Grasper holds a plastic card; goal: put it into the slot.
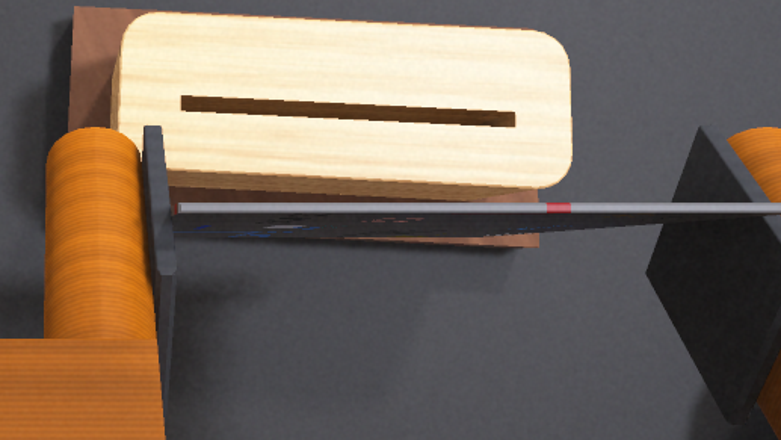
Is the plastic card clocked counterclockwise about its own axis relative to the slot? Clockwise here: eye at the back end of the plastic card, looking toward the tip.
Yes
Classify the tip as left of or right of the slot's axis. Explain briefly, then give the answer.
Tip at (301, 234), slot at (347, 111)
Gap along the axis ≈ 10.8 mm
Pushed straight in, it lands at (288, 236)
Its miss has a component of 64.1 px left
Scale that way ≈ 6.06 px/mm
Offset = 64.1 / 6.06 = 10.6 mm
Final answer: Left
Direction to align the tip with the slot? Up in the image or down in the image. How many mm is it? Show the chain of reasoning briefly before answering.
Tip at (301, 234), slot at (347, 111)
Gap along the axis ≈ 10.8 mm
Pushed straight in, it lands at (288, 236)
Its miss has a component of 125.1 px down in the image
Scale that way ≈ 6.09 px/mm
Offset = 125.1 / 6.09 = 20.5 mm
Final answer: Up, 20.5 mm
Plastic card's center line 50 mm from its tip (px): (384, 222)
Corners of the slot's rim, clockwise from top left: (180, 95), (515, 111), (515, 127), (180, 111)
